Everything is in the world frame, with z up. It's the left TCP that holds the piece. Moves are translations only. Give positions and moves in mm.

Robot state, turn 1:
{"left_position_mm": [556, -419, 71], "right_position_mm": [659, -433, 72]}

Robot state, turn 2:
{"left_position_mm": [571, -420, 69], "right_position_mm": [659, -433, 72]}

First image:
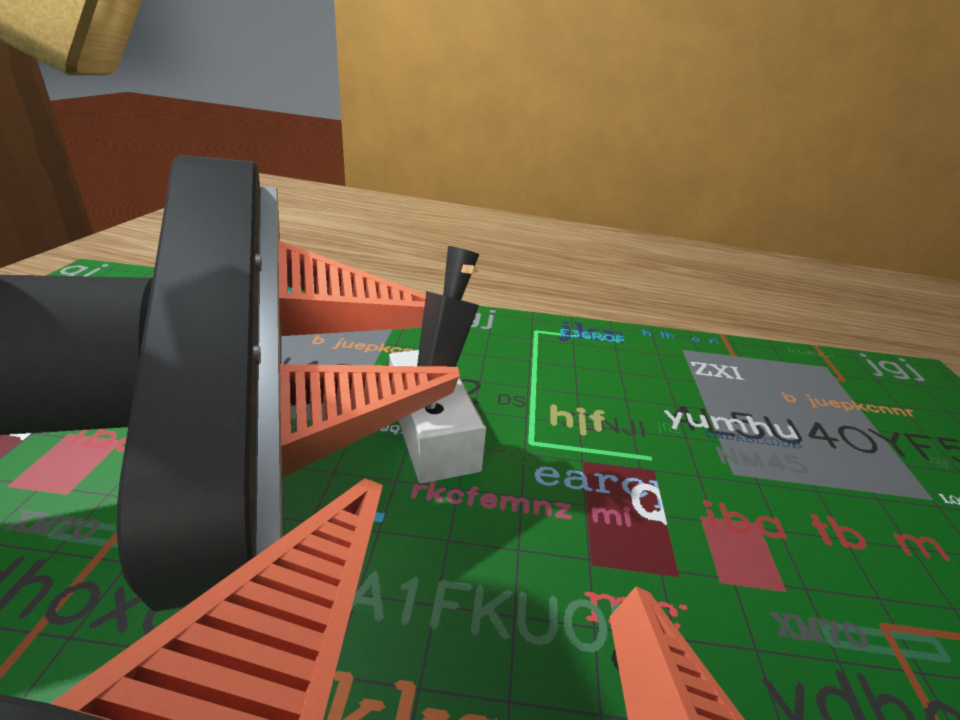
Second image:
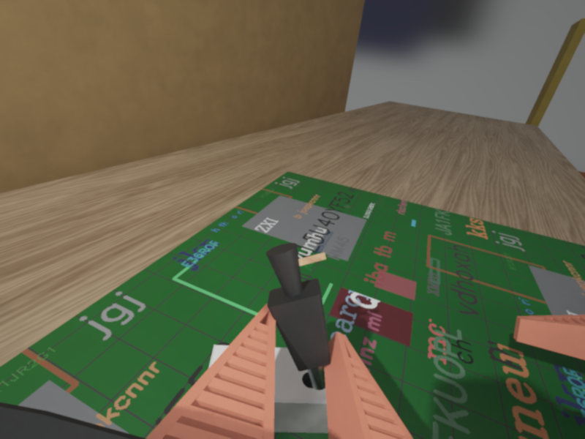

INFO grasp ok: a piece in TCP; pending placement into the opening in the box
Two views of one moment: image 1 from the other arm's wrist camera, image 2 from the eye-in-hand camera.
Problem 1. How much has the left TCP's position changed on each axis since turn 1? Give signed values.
[15, -1, -2]

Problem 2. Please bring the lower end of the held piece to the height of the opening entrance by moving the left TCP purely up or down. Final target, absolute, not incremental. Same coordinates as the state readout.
[571, -420, 65]

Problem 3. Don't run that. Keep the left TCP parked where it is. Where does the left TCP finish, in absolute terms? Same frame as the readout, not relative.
[571, -420, 69]
